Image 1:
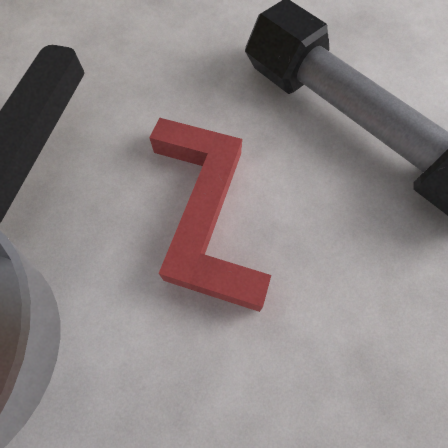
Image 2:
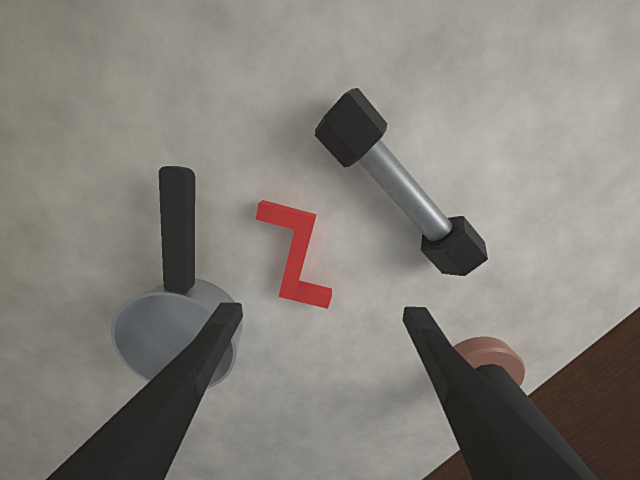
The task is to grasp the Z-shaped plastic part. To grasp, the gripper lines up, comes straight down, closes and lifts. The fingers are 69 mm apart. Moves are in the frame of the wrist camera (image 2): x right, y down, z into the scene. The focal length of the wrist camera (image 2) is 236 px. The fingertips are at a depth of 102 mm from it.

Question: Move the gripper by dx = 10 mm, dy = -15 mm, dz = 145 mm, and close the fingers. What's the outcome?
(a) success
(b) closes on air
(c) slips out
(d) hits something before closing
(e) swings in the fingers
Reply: d

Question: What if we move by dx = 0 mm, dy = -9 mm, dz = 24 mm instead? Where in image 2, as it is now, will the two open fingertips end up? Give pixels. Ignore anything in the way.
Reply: (257, 279) and (386, 281)

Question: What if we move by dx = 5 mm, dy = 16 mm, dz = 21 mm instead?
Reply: (265, 328) and (398, 331)

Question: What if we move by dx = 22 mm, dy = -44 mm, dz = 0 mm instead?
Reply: (293, 208) and (453, 211)

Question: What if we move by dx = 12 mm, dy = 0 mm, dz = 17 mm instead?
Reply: (276, 300) and (414, 303)

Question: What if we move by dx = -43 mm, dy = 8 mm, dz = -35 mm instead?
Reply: (50, 373) and (292, 380)

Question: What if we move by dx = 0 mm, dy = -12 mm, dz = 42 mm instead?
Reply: (265, 270) and (378, 273)

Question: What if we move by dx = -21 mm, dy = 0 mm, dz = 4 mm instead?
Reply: (199, 307) and (352, 310)

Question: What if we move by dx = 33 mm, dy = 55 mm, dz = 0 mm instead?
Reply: (318, 436) and (479, 441)
